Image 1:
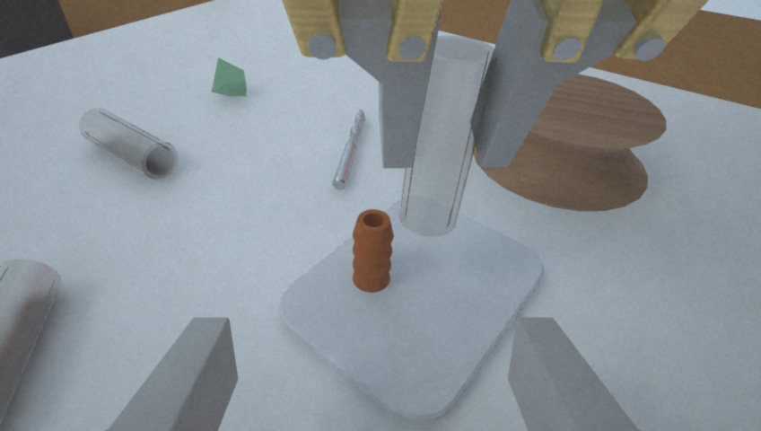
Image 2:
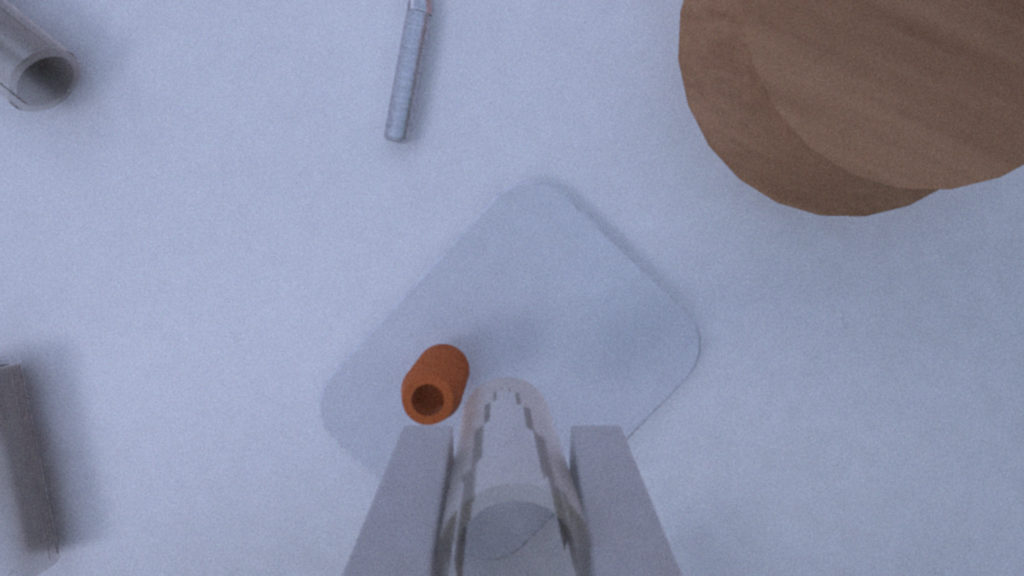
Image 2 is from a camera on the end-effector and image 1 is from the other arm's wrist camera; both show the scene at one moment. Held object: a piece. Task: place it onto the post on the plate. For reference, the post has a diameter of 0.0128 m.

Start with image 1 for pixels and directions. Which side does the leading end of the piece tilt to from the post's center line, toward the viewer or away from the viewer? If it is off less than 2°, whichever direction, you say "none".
none

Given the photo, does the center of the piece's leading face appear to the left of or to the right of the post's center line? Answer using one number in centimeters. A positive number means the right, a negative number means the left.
+1.57

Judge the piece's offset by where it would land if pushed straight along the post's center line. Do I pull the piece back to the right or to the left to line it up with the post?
left

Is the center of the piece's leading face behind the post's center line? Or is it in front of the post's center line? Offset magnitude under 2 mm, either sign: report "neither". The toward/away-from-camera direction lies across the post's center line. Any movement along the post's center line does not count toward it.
neither

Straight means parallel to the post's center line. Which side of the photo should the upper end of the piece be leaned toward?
The left.

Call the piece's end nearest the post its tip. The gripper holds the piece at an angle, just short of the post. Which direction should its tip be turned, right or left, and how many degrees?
Right, 2 degrees

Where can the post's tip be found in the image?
(373, 219)

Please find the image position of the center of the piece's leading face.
(427, 217)

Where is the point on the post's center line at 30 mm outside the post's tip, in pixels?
(377, 131)

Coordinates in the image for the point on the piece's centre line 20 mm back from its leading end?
(438, 159)

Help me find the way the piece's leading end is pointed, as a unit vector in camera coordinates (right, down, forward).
[-0.06, 0.76, 0.65]

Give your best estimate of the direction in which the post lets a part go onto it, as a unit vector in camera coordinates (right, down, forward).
[-0.03, 0.76, 0.65]

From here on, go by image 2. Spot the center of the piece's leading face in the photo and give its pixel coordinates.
(506, 420)

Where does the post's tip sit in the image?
(427, 400)

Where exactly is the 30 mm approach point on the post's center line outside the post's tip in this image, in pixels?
(398, 457)

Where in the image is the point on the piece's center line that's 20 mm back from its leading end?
(509, 459)

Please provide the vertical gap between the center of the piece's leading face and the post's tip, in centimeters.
0.31 cm

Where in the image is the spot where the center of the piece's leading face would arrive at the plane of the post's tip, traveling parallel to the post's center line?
(506, 415)

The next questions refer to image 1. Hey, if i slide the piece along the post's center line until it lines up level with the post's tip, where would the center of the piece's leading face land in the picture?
(426, 225)
